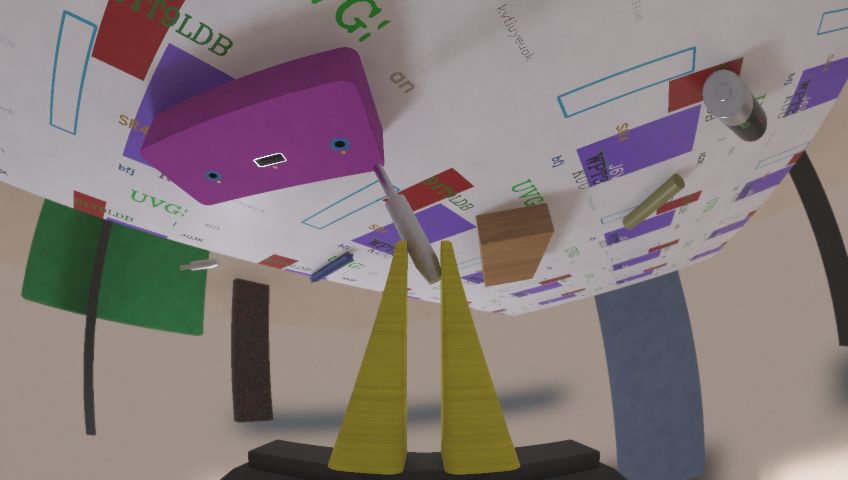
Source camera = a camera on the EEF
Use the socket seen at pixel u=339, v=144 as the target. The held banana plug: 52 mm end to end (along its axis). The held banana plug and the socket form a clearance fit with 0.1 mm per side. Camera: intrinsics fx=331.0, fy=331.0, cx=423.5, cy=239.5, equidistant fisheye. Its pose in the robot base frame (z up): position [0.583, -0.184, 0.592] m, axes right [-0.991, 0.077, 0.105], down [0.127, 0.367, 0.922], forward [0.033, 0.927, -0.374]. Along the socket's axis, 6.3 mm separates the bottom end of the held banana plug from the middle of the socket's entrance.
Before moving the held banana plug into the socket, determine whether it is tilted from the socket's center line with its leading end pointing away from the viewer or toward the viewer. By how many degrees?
away, 4°
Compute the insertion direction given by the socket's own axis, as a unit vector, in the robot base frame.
[0.00, 0.00, -1.00]
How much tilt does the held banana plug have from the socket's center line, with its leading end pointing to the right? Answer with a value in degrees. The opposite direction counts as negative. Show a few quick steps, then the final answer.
Leading end at [377, 166]
50 mm back along its center line: [433, 275]
If it were straight, that would be at [384, 290]
The difference has a component of 49.2 px to the right
At about 2.95 px/mm, that's 49.2 / 2.95 = 16.7 mm
Its back end leans asin(16.7 / 50) = 20° that way, so its leading end points to the left
=> -20
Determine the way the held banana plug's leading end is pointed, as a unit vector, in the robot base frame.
[0.34, -0.01, -0.94]
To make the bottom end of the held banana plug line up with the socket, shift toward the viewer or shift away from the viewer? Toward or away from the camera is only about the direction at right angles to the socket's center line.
toward
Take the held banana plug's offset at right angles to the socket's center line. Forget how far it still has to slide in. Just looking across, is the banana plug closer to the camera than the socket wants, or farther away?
farther away
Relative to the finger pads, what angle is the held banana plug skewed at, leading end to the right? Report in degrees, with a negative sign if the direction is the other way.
-26
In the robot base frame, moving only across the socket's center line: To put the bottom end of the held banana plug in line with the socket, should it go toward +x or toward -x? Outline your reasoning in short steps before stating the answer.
Move to the right ≈ -14.8 mm, along [-0.97, 0.24, 0.00]
Move away from the viewer ≈ -6.7 mm, along [0.24, 0.97, 0.00]
x: -14.8 × -0.97 + -6.7 × 0.24 = 12.7 mm
=> +x
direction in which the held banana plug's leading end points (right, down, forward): [-0.44, -0.83, 0.35]
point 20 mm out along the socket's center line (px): [338, 187]
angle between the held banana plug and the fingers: 26°
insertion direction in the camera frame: [-0.11, -0.92, 0.37]
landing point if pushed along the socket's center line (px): [376, 154]
